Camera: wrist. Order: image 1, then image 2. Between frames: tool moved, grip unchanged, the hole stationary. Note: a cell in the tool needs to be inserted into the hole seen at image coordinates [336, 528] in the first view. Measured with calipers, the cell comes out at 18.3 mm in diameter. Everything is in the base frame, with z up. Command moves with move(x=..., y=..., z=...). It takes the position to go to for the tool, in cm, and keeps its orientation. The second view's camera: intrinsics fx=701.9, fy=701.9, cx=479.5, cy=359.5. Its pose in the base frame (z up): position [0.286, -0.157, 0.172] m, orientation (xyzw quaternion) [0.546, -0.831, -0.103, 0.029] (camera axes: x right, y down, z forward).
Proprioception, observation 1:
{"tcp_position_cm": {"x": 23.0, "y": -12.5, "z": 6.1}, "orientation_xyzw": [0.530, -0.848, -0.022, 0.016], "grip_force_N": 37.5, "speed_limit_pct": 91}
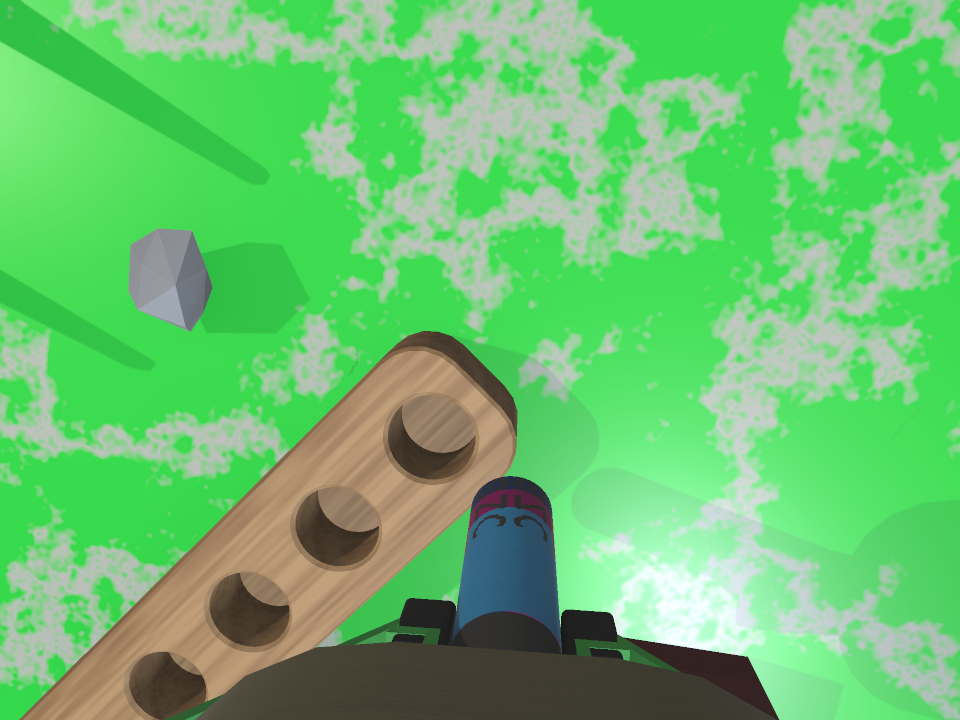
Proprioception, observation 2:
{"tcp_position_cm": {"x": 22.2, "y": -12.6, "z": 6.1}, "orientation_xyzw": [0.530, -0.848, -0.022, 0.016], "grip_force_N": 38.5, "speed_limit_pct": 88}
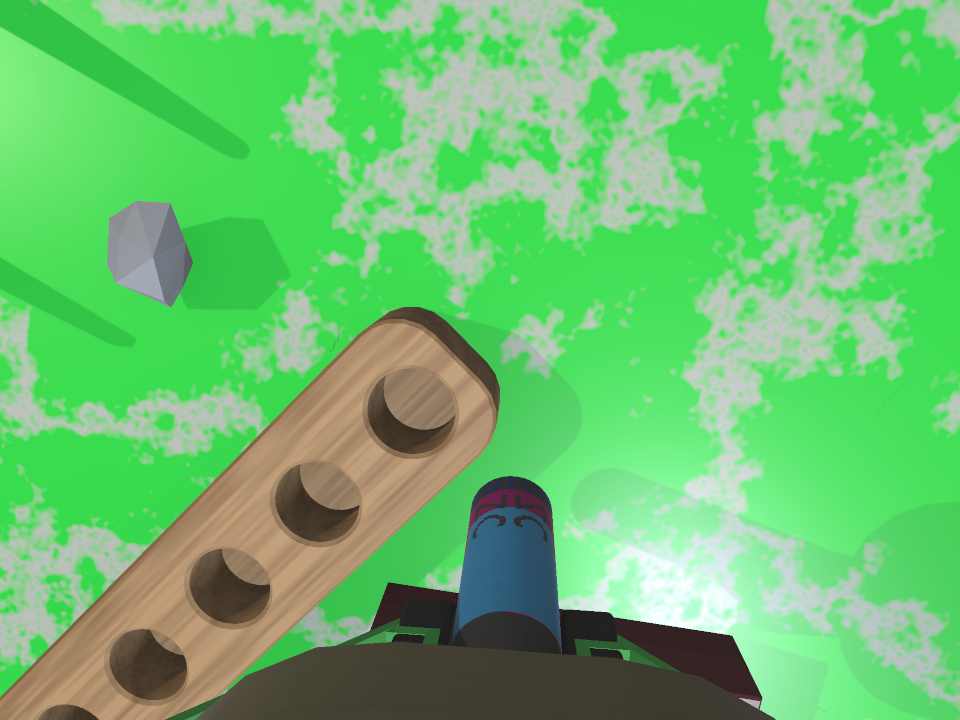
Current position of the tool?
{"x": 22.2, "y": -12.6, "z": 6.1}
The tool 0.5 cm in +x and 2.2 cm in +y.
move(x=22.7, y=-10.4, z=6.1)
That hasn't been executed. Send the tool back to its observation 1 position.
move(x=23.0, y=-12.5, z=6.1)
